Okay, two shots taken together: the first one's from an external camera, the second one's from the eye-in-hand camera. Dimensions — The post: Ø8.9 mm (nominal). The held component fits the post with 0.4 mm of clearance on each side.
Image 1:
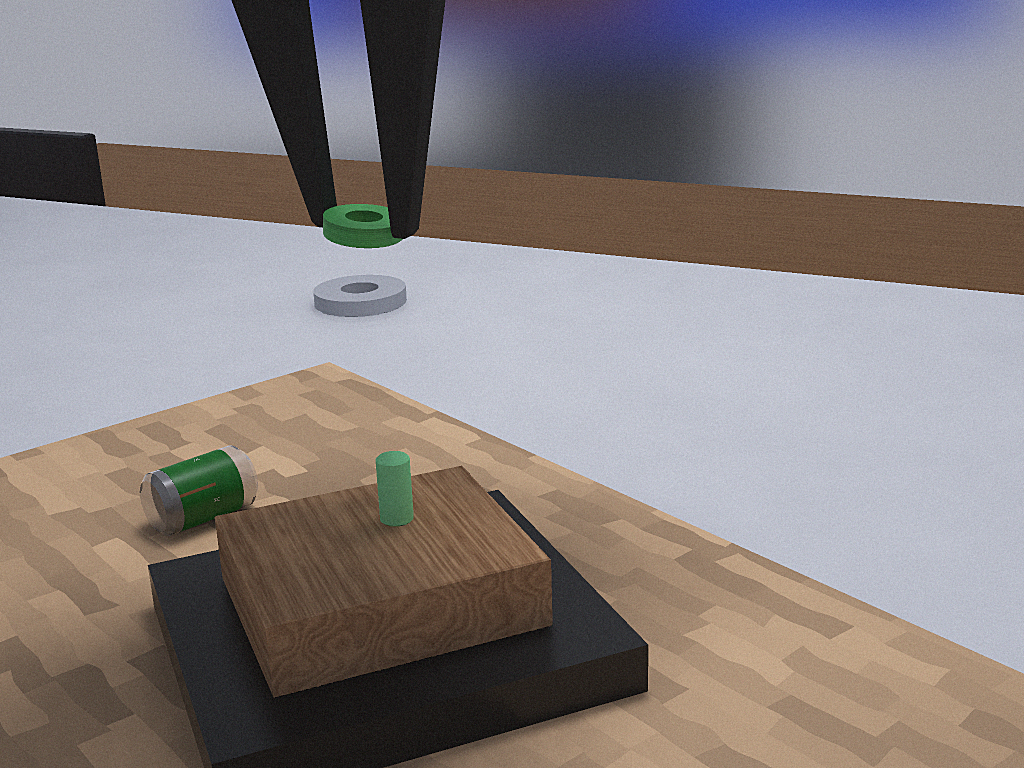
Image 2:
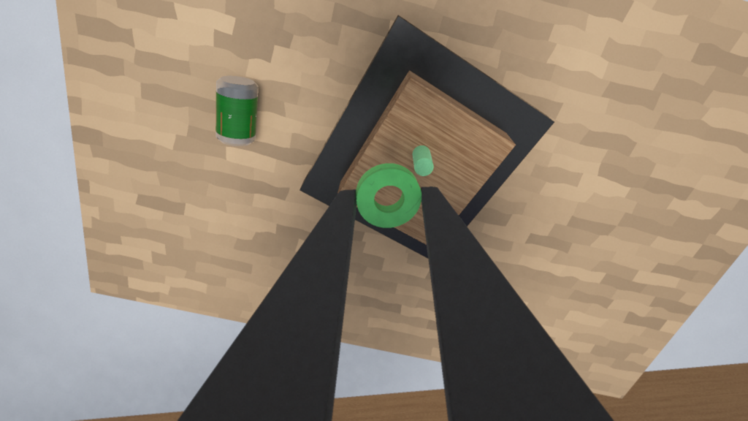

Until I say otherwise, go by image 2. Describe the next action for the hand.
Tilt the held component's tail end 7 degrees to the left, pivoting on its leading end. Move the held component 14.8 mm to the right and 15.3 mm further from the camera. Then guide it straight on.
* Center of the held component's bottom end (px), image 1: (363, 235)
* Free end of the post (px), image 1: (392, 456)
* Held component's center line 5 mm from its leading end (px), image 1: (364, 216)
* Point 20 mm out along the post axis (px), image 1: (387, 384)
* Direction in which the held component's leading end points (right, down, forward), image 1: [-0.07, 0.90, 0.42]
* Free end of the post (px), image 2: (423, 167)
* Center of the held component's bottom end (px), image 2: (387, 192)
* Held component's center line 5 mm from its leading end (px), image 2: (389, 199)
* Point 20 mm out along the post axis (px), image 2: (427, 186)
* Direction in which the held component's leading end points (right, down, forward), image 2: [-0.09, -0.47, 0.88]
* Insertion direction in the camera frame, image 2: [0.03, -0.48, 0.88]
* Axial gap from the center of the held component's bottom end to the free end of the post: 53.6 mm
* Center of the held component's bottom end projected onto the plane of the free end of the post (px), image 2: (388, 139)
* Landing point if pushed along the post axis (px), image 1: (378, 426)
